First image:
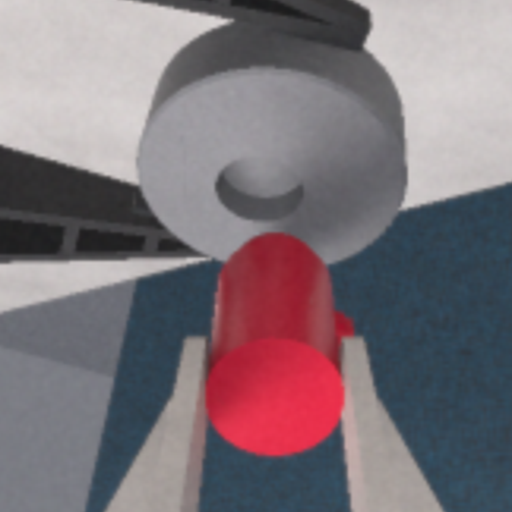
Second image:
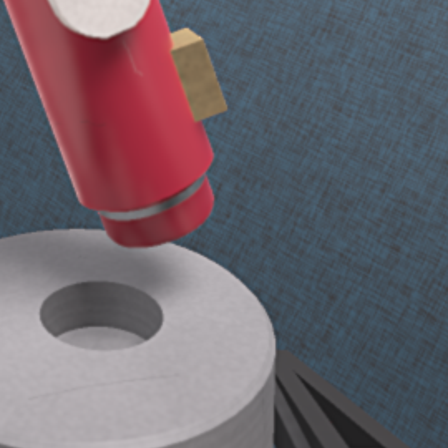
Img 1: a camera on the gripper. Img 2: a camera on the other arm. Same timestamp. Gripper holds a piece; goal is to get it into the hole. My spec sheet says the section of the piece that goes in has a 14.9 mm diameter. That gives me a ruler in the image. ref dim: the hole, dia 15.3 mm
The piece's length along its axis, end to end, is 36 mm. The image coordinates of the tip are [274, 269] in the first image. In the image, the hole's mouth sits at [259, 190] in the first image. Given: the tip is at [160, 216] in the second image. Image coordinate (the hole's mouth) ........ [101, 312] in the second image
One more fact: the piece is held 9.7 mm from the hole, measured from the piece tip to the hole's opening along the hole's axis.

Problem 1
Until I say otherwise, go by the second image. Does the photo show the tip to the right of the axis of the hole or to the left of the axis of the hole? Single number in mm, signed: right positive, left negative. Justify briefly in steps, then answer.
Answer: Tip at [160, 216], hole at [101, 312]
Gap along the axis ≈ 9.7 mm
Pushed straight in, it lands at [159, 287]
Its miss has a component of 58.5 px right
Scale that way ≈ 7.86 px/mm
Offset = 58.5 / 7.86 = 7.4 mm
Answer: +7.4
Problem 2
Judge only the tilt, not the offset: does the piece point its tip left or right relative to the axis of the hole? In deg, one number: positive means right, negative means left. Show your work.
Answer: Tip at [160, 216]
20 mm back along its center line: [109, 76]
If it were straight, that would be at [162, 66]
The difference has a component of 52.8 px left
At about 7.77 px/mm, that's 52.8 / 7.77 = 6.8 mm
Its tail end leans asin(6.8 / 20) = 20° that way, so its tip points right
Answer: +20
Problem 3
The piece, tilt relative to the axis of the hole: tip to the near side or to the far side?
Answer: Far side
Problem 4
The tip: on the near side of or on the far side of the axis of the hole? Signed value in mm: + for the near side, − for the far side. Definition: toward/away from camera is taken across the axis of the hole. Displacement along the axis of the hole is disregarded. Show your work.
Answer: The second image: tip at [160, 216], hole at [101, 312]
The first image: tip at [274, 269], hole at [259, 190]
Let g be the gap along the axis, d the offset away from the second image's camera, and s the offset to the right in the second image
s ≈ 7.4 mm
In the second image it looks 11.5 mm out along the axis: 0.87 g + 0.5 d - 0.02 s = 11.5
In the first image it looks 4.4 mm across the axis (right is positive): 0.96 d - 0.27 s = 4.4
Solving: g = 9.6 mm, d = 6.7 mm
Answer: -6.7
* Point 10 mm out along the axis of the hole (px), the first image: [253, 231]
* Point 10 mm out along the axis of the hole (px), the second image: [101, 233]
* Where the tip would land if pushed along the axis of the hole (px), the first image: [278, 229]
